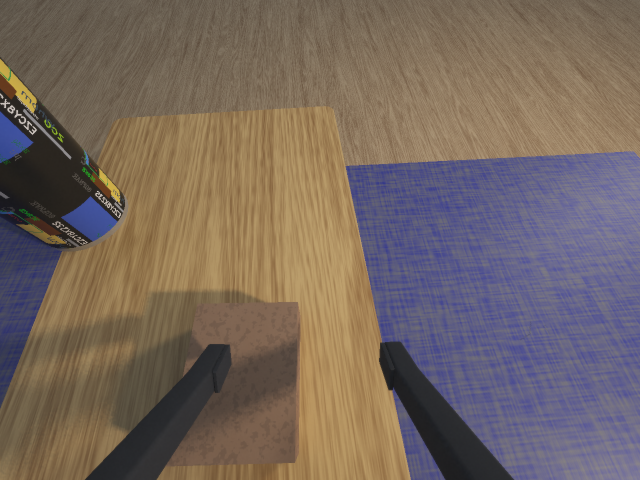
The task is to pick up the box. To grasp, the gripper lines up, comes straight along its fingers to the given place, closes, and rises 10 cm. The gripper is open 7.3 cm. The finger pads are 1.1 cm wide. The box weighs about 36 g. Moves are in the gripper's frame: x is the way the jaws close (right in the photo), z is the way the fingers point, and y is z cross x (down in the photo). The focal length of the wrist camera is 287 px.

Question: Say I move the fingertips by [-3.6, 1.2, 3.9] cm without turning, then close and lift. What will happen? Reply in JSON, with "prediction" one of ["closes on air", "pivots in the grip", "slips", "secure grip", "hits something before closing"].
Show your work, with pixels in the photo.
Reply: Open fingertips: [192, 332] and [308, 330]
Their height above the table: 1.1 cm
Way in: clear.
The fingers overlap it by 3.6 cm from their tips.
Width at the pads: 5.8 cm
Once gripped, the pads press on it head-on.
Weight: about 36 g
Center of mass: [246, 376]
The pads can hold that.
Answer: {"prediction": "secure grip"}

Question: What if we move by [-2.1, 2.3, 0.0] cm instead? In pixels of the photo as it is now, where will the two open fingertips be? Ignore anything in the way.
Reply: [193, 393] and [336, 391]

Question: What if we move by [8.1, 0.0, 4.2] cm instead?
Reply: [376, 309] and [490, 308]

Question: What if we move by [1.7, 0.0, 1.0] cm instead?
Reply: [268, 340] and [406, 339]

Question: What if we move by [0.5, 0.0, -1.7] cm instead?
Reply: [232, 377] and [399, 375]

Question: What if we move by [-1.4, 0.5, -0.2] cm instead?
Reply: [200, 366] and [350, 363]

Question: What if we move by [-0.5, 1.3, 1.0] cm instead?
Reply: [228, 364] and [364, 362]

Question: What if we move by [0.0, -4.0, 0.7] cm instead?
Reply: [228, 271] and [380, 270]

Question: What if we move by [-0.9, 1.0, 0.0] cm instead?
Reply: [213, 370] and [359, 368]
